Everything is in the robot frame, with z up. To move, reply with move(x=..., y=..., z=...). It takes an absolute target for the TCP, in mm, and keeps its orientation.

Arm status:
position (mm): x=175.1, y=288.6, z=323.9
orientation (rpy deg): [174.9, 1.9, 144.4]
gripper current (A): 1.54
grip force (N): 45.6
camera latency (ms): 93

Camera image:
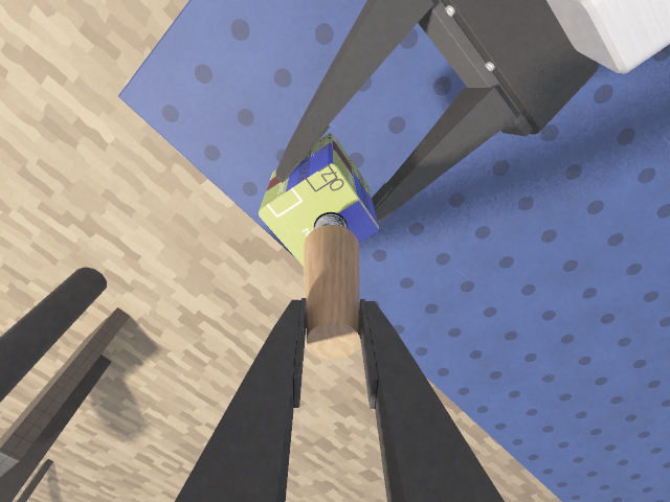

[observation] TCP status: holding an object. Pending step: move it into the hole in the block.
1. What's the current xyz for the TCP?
x=175.1, y=288.6, z=323.9
